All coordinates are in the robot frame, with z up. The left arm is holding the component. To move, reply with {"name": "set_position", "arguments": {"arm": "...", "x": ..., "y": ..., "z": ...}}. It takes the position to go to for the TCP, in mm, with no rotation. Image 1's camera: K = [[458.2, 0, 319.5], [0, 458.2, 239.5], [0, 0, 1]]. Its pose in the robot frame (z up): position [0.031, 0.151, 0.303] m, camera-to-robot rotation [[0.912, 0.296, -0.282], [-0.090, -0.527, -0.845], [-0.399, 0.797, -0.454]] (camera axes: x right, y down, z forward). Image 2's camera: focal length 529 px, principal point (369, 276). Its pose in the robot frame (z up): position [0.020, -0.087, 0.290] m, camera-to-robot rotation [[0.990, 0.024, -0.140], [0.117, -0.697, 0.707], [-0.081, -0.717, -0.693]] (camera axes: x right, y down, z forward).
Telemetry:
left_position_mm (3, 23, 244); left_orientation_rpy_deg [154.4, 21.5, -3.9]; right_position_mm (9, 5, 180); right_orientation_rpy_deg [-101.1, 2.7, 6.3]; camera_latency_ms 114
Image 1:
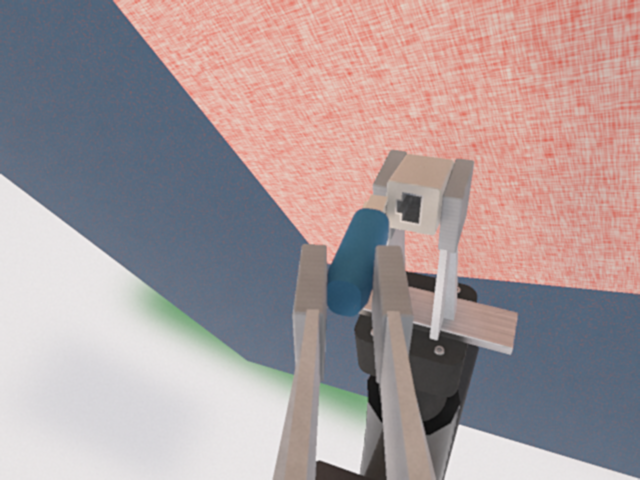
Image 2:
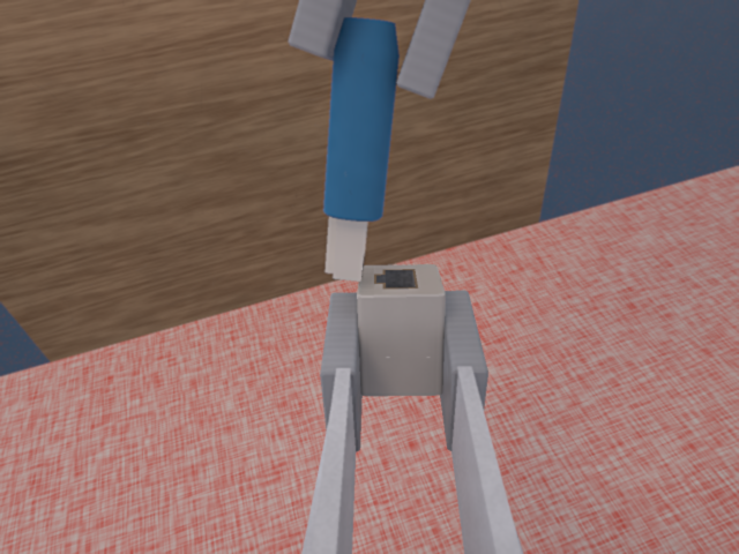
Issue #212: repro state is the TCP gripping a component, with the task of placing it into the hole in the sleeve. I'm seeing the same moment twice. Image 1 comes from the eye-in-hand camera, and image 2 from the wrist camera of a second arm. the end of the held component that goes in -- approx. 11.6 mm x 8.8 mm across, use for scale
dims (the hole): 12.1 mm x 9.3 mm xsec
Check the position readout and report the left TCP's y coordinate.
23

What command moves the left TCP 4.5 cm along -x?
{"name": "set_position", "arguments": {"arm": "left", "x": -42, "y": 23, "z": 244}}

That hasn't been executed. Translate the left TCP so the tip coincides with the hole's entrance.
{"name": "set_position", "arguments": {"arm": "left", "x": 15, "y": 24, "z": 241}}
